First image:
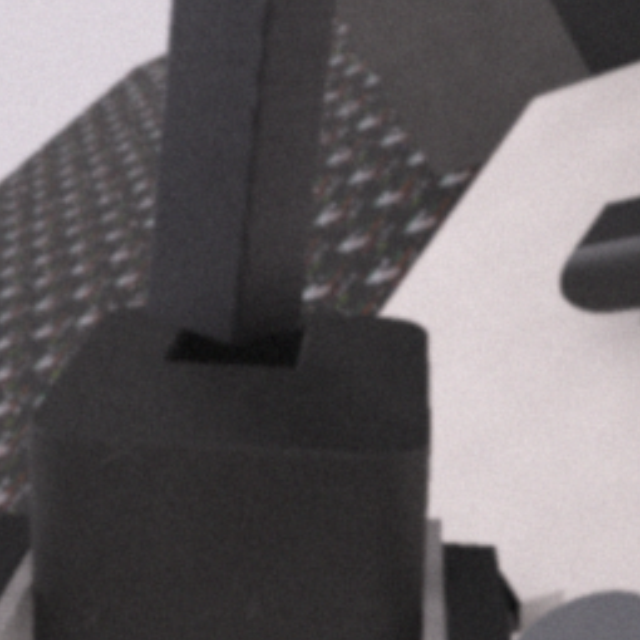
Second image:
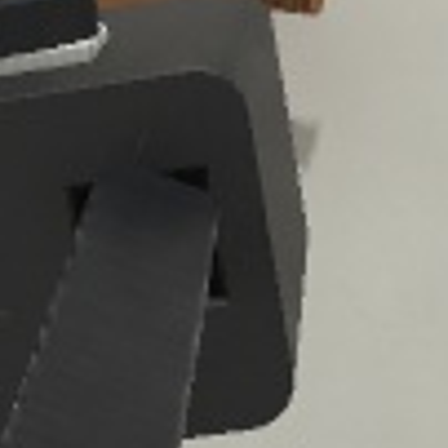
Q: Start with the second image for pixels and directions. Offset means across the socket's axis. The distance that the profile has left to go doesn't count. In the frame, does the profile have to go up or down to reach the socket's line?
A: It has to go down in the frame.
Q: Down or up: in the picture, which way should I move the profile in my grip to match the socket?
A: down
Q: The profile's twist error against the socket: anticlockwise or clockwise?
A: The twist error is clockwise.
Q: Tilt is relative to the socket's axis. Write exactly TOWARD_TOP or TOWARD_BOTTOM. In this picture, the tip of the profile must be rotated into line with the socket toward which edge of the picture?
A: TOWARD_BOTTOM
